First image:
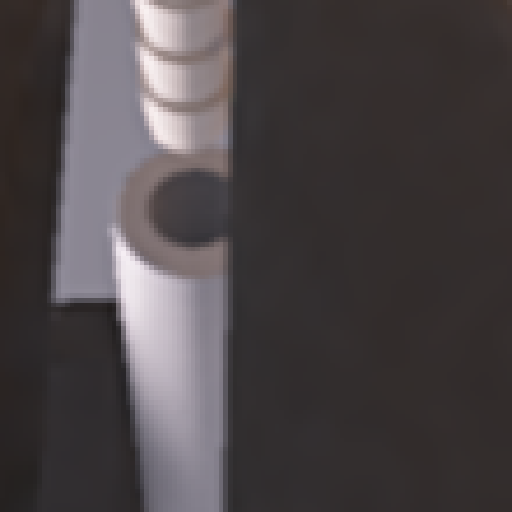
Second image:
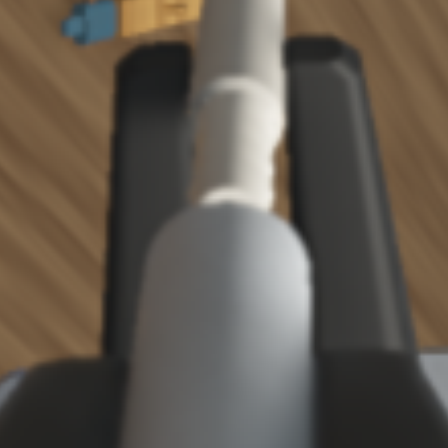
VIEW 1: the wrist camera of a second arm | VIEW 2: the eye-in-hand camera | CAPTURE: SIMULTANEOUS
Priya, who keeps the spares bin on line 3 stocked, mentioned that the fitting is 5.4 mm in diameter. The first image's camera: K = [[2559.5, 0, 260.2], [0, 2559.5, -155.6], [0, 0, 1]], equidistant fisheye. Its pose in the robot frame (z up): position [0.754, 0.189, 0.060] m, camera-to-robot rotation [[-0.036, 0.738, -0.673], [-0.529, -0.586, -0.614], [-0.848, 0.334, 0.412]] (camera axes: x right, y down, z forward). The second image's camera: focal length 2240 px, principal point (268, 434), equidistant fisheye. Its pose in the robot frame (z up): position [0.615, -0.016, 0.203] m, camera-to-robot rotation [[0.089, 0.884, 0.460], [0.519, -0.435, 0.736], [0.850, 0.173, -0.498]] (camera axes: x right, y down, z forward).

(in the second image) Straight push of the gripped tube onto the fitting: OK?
Yes. It's lined up and straight, so slide it straight on.
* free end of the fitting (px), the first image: (189, 121)
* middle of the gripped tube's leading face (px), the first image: (194, 207)
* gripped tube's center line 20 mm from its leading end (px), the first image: (205, 378)
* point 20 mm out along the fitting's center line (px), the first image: (200, 308)
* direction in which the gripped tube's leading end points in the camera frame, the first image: [-0.01, -0.67, -0.74]
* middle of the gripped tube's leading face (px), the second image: (226, 274)
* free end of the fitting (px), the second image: (229, 219)
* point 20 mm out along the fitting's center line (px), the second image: (222, 354)
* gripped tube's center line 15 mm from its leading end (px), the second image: (220, 384)
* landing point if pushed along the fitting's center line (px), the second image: (229, 219)
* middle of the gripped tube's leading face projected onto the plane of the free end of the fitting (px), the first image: (189, 121)
